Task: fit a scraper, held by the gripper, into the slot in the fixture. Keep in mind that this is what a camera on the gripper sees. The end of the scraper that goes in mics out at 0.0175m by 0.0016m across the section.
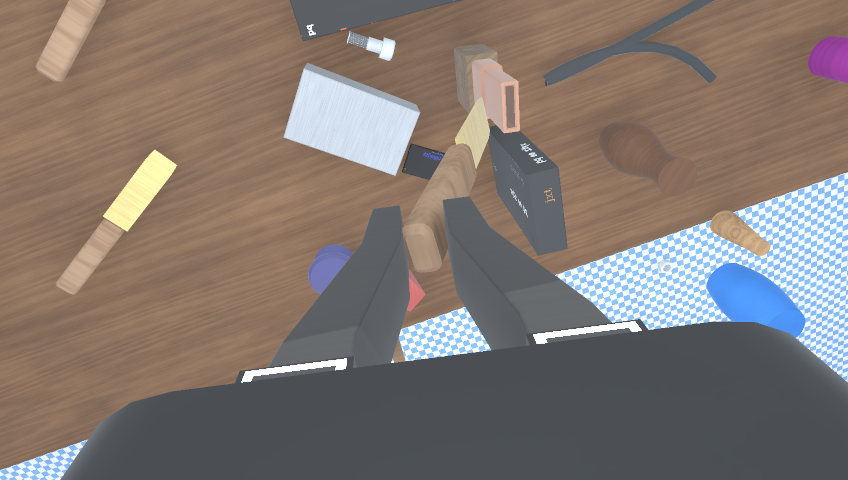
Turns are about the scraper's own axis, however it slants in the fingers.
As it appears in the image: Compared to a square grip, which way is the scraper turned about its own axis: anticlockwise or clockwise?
anticlockwise
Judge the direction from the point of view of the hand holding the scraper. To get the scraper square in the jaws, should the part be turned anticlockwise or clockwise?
clockwise
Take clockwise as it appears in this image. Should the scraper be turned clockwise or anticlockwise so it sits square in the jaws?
clockwise
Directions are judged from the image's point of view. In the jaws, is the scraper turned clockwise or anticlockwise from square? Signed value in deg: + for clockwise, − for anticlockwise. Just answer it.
-9
